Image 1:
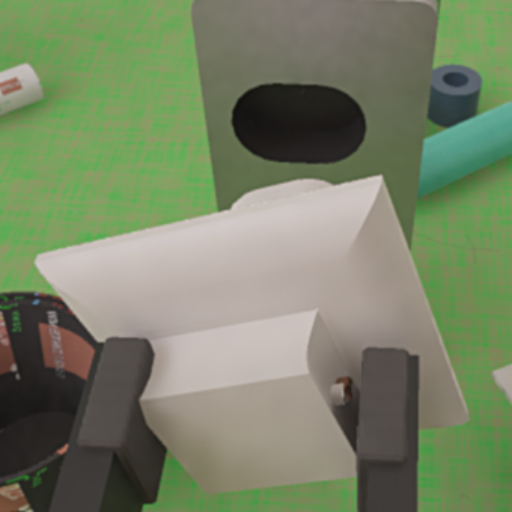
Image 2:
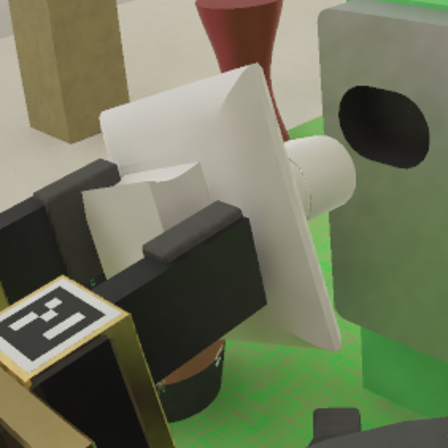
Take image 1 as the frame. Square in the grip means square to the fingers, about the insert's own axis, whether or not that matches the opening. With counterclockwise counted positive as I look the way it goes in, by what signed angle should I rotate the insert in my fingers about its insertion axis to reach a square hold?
-18.0°
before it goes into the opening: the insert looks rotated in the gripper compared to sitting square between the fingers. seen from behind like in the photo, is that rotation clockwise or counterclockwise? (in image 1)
counterclockwise
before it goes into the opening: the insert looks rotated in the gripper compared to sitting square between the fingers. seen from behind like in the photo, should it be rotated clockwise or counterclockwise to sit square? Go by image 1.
clockwise
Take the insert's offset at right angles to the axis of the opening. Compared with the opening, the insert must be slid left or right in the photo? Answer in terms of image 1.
Left
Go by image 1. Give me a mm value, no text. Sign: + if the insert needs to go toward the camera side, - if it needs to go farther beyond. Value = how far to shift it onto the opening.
1.9
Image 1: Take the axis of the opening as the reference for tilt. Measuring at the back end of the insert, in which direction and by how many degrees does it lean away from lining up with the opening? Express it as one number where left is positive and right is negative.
+2.0°
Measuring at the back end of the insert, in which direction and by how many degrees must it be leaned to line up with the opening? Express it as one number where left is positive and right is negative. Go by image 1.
-2.0°
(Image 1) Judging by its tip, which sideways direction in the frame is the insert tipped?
Right
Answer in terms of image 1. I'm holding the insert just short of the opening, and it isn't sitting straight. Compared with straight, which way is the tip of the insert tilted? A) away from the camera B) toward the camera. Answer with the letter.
A
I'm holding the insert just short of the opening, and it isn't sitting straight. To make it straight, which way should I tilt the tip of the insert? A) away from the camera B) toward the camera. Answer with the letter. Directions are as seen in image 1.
B
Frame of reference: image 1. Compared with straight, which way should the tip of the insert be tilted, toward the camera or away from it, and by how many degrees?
Toward the camera, 2.6°
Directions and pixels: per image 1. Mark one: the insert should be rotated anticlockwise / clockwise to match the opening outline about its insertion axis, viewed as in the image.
clockwise
